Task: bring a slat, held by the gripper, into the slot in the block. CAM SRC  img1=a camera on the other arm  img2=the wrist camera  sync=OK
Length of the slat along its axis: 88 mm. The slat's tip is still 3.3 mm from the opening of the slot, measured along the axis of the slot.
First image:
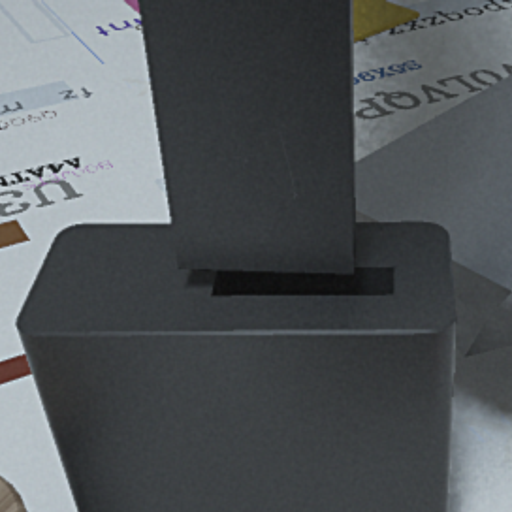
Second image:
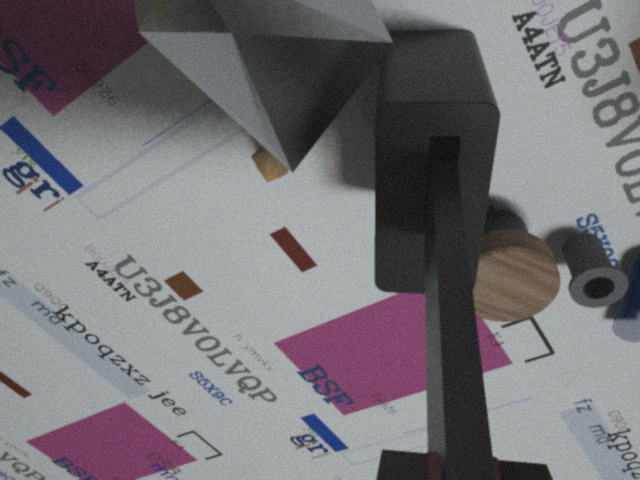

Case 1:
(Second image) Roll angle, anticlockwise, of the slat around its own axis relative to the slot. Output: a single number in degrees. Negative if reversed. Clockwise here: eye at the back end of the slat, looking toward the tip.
-1
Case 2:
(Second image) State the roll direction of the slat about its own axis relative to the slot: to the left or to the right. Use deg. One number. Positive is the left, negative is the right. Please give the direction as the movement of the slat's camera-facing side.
-1
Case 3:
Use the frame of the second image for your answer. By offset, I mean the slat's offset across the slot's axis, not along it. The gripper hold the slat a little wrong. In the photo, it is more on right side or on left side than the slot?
Left side
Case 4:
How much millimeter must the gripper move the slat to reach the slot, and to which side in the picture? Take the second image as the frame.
1 mm to the right
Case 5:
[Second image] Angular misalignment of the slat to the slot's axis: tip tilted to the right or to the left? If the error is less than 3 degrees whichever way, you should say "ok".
ok
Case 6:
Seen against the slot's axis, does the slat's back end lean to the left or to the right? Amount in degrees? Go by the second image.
1 degree left
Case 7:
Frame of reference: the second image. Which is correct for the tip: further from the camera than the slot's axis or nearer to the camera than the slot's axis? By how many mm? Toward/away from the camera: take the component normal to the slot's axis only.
5 mm further
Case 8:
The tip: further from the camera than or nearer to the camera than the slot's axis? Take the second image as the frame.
further
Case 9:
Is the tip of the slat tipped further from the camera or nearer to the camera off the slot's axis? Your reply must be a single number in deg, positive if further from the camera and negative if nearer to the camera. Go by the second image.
2
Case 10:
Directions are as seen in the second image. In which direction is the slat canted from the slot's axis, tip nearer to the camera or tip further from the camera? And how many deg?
2 degrees further
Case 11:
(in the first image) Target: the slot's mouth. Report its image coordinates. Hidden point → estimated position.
[304, 281]
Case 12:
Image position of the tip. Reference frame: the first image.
[268, 261]
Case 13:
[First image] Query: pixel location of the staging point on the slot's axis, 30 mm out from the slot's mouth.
[286, 78]
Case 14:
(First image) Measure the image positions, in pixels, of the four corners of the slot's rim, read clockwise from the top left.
[217, 267], [394, 266], [394, 295], [210, 296]
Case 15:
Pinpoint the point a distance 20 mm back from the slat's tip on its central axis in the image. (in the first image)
[257, 127]
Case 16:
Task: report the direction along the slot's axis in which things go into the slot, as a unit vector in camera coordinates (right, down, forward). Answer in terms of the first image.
[0.00, 0.73, 0.68]
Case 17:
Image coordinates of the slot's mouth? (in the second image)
[441, 182]
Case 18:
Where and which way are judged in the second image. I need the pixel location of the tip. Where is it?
[439, 204]
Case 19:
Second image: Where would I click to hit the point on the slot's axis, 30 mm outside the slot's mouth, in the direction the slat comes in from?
[448, 253]
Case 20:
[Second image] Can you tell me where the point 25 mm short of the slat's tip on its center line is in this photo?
[443, 263]
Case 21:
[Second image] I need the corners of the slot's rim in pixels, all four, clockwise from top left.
[430, 135], [460, 135], [451, 223], [424, 223]
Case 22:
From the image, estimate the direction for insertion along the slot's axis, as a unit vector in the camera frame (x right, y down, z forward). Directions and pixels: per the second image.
[0.12, -0.60, 0.79]
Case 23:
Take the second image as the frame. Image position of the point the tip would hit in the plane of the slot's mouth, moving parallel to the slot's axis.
[439, 198]
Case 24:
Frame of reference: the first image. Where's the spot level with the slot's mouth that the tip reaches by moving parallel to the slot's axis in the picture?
[270, 280]
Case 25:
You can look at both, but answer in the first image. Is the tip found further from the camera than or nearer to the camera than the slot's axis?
further
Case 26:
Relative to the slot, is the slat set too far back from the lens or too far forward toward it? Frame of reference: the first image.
Too far back from the lens, 1 mm.
